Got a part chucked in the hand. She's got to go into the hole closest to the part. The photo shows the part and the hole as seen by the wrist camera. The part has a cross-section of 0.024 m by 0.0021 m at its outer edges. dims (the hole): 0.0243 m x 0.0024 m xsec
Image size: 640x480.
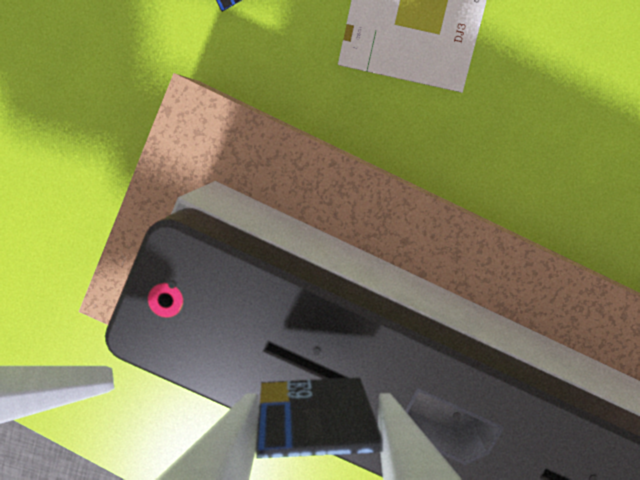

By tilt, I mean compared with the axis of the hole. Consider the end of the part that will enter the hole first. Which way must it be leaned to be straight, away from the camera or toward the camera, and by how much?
Toward the camera, 4°
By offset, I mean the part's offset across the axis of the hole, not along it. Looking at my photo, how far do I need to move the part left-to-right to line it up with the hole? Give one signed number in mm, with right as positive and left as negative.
-1.0 mm
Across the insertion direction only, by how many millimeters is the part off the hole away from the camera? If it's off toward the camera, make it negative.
-0.7 mm
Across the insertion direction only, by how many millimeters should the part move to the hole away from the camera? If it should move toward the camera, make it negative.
+0.7 mm
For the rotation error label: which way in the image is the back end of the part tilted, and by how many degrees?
Right, 6°
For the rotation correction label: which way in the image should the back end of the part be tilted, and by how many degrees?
Left, 6°
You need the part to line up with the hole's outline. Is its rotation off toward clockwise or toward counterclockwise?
It's off toward counterclockwise.
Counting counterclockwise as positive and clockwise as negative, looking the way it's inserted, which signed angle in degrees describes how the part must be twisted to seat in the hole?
-26°
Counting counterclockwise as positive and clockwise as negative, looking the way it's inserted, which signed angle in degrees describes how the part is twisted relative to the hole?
26°
